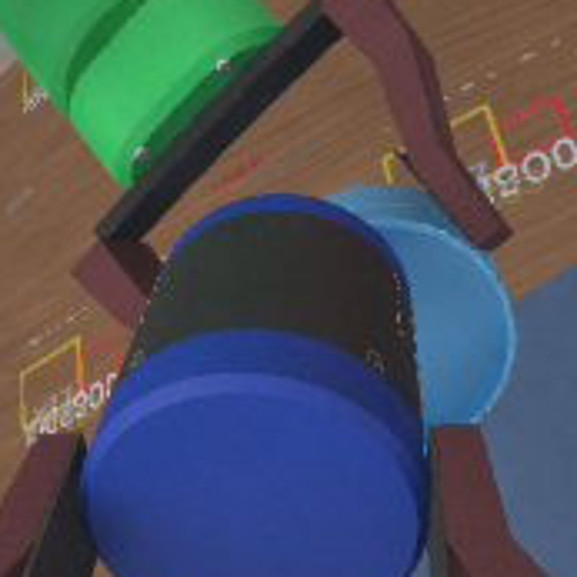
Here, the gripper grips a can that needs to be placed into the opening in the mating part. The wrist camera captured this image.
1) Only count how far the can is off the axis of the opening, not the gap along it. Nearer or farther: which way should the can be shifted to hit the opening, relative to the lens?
Farther

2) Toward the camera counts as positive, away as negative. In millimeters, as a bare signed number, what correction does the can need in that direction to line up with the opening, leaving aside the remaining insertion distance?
-18

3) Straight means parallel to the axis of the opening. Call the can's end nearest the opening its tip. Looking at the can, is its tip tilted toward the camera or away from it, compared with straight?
toward

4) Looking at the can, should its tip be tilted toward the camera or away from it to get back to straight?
away
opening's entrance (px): [384, 346]
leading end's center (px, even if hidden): [284, 308]
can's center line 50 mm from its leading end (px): [263, 442]
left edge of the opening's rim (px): [260, 339]
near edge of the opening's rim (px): [395, 227]
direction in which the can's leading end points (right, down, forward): [-0.02, -0.64, 0.77]
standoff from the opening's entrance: 23 mm
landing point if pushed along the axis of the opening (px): [291, 273]
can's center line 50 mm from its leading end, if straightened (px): [262, 415]
